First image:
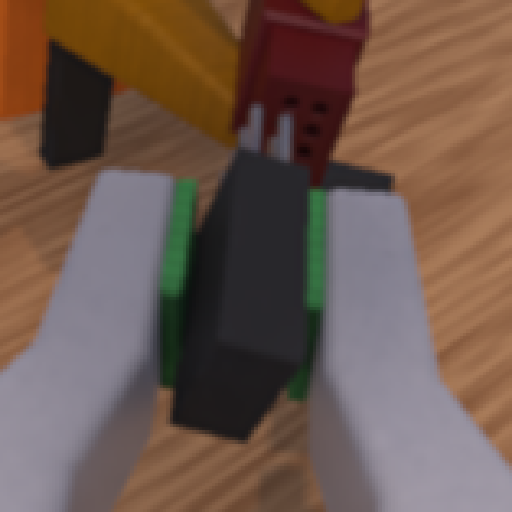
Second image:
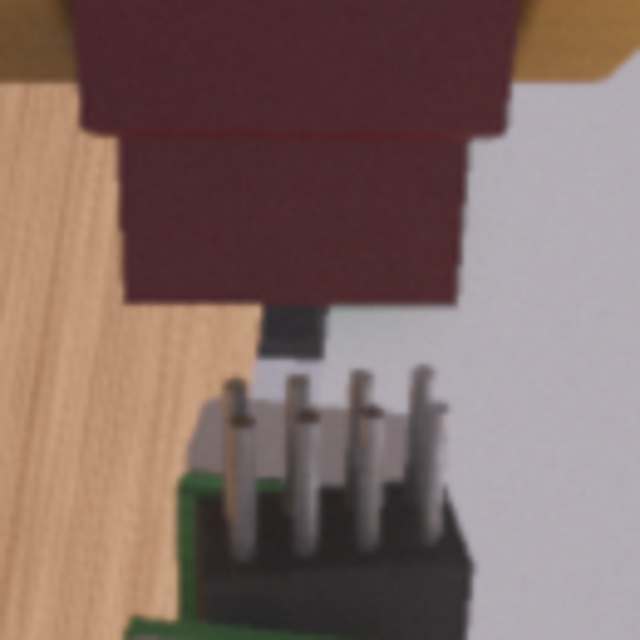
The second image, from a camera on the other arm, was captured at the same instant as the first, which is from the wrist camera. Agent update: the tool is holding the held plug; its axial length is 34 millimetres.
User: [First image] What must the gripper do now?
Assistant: Roll the held plug 7.4 deg anticlockwise, as seen from its tail end. Shift the held plug 4.6 mm to the right and 3.4 mm away from the viewer. Then slide it straight in.
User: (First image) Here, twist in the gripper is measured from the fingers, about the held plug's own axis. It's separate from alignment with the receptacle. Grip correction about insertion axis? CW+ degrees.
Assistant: -16.6°
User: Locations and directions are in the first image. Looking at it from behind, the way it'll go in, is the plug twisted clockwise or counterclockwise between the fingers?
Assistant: clockwise
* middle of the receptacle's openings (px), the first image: (293, 139)
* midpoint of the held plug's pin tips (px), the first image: (254, 147)
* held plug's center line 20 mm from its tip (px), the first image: (243, 278)
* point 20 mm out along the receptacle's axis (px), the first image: (288, 261)
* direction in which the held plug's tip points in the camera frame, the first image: [0.07, -0.70, 0.71]
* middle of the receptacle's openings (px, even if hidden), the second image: (289, 257)
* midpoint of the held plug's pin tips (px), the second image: (335, 395)
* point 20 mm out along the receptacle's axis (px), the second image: (285, 540)
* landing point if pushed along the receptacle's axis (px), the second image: (338, 305)
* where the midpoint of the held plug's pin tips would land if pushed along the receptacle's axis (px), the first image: (257, 115)
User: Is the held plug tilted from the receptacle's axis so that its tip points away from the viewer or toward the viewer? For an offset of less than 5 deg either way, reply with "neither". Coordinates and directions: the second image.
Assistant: neither
